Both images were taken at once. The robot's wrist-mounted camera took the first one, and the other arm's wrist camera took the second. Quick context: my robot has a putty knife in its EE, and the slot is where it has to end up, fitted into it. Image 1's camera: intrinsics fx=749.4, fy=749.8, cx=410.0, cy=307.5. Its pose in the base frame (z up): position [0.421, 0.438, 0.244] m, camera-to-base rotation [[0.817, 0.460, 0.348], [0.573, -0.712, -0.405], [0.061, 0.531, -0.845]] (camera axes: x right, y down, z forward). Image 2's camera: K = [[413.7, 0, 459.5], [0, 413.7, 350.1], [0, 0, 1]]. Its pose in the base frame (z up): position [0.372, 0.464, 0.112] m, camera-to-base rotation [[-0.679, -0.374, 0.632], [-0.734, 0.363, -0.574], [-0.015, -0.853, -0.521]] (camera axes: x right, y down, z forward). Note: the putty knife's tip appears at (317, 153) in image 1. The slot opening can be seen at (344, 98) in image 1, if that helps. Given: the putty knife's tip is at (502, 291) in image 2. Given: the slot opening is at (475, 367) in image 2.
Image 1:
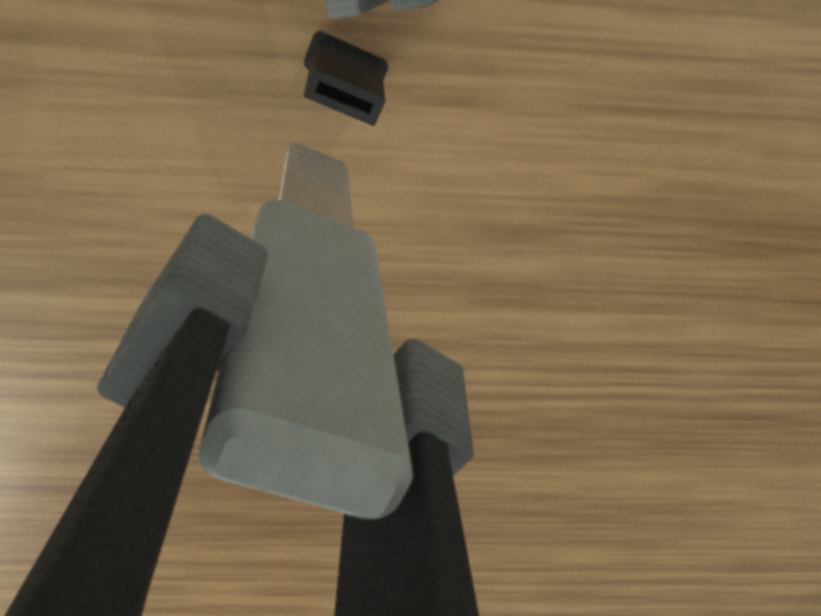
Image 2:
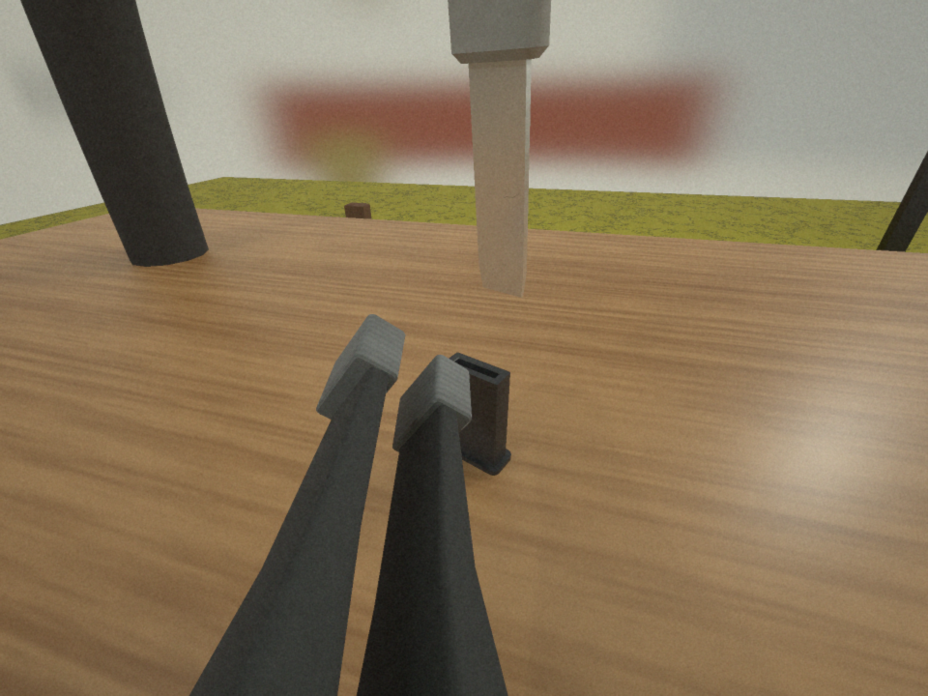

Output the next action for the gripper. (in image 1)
Swing the putty knife's tail end 6° farther from the camera, pivoting on its leading end. Move the putty knife 0.006 m right and 0.008 m closer to the camera. Then guide it straight in.
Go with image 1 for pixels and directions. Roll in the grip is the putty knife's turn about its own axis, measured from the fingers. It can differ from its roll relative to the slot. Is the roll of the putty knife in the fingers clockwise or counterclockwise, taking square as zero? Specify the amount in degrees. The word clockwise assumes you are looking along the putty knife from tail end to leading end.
Counterclockwise, 12°
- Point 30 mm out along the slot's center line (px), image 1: (343, 134)
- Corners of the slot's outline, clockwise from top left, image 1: (319, 81), (373, 104), (369, 114), (315, 91)
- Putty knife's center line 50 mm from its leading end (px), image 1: (315, 221)
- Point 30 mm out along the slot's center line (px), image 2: (476, 280)
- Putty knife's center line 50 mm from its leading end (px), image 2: (499, 100)
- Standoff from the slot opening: 0.024 m
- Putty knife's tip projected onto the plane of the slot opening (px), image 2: (499, 358)
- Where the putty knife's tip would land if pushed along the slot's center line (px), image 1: (321, 122)
